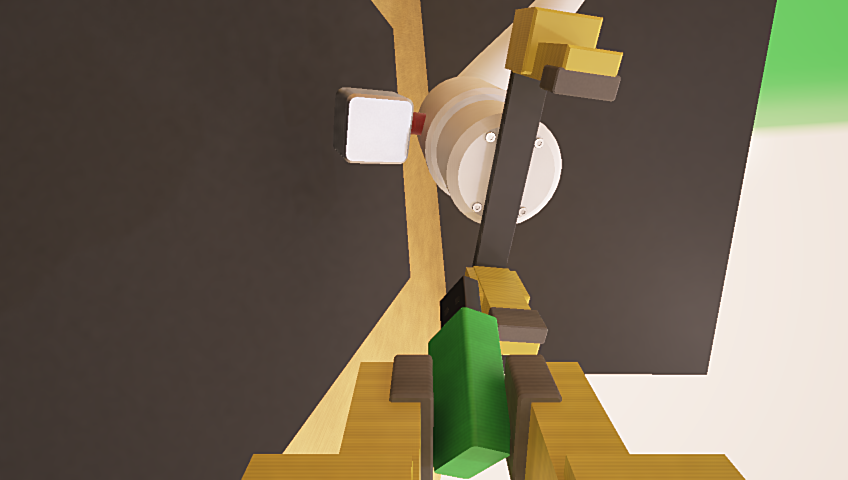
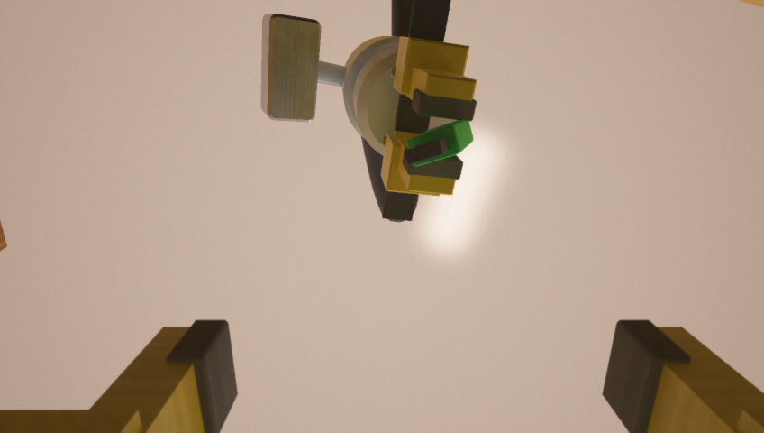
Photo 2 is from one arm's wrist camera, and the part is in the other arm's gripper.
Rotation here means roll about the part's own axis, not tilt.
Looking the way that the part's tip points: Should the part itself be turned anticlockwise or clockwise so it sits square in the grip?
anticlockwise
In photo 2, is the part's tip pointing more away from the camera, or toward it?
toward
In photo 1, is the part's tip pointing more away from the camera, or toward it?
away
